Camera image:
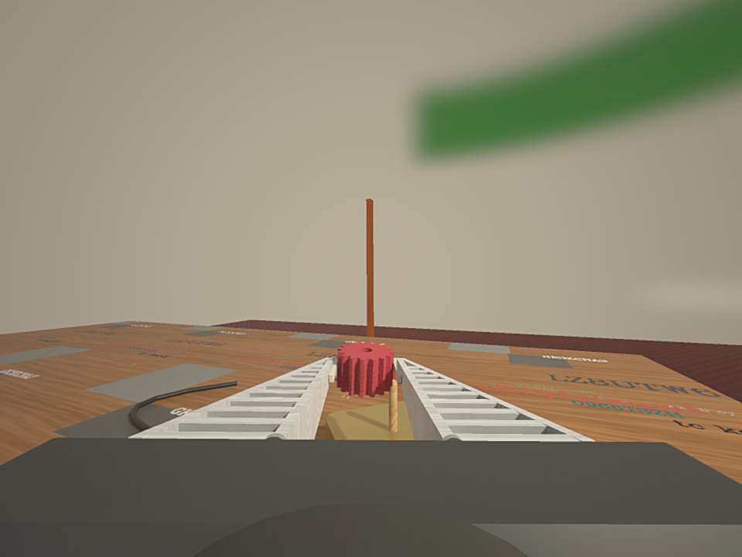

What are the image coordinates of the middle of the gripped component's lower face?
(364, 384)

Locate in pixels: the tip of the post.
(392, 380)

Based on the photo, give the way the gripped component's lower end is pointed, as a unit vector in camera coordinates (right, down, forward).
[-0.04, 1.00, 0.09]

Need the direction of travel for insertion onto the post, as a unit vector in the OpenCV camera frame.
[0.01, 1.00, -0.02]

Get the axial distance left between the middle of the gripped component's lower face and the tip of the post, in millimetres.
6.3 mm

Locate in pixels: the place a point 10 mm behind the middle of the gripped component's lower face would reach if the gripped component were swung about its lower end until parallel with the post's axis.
(364, 364)

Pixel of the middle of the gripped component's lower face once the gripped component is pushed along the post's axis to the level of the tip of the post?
(364, 396)

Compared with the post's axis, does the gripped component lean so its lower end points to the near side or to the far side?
Far side

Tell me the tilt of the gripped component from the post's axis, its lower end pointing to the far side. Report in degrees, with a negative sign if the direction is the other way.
6

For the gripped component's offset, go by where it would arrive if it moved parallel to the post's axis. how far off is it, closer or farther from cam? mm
closer, 24.5 mm

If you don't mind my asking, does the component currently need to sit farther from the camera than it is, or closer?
farther

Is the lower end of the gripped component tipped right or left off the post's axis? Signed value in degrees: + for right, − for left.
-3

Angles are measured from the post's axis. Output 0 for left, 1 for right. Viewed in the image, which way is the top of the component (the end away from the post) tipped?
1

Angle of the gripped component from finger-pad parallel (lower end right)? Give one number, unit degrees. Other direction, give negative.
-1

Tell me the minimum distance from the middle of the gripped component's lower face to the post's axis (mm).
29.2 mm
